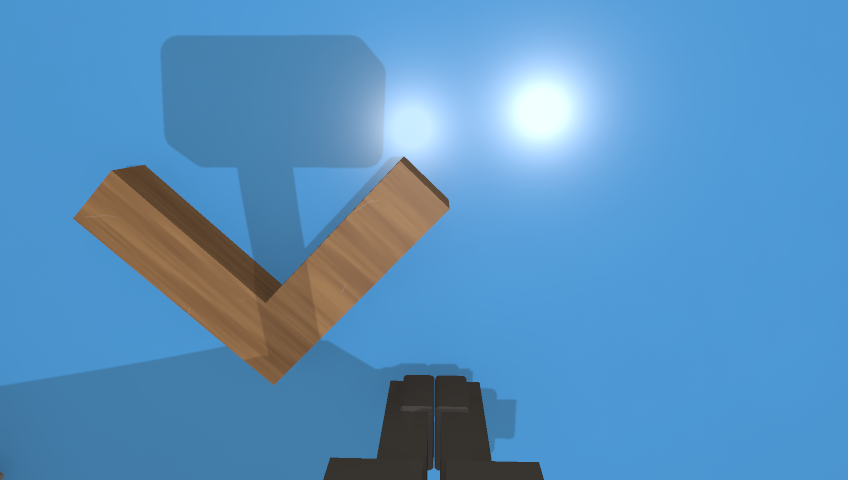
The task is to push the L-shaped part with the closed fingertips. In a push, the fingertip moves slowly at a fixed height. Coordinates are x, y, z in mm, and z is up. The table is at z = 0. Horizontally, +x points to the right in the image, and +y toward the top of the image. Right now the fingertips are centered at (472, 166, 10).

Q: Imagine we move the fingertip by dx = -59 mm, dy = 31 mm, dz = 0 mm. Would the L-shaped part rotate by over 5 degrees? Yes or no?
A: Yes
